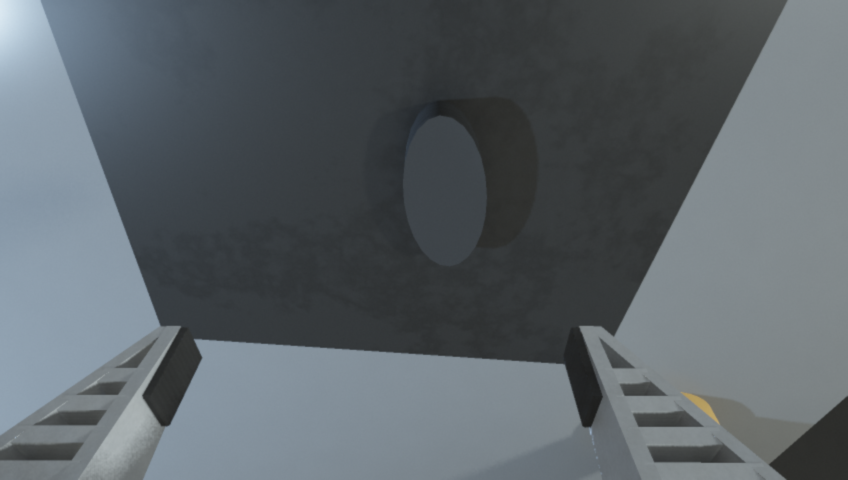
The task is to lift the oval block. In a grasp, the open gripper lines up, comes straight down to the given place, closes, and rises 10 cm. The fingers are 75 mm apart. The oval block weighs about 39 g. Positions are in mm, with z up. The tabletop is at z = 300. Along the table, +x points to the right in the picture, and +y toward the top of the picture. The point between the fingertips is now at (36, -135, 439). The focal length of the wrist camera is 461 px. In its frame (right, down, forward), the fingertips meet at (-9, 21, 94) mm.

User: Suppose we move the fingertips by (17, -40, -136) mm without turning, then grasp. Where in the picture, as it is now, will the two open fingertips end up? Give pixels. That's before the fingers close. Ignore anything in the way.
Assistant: (366, 179) and (519, 178)

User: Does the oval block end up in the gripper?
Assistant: Yes.
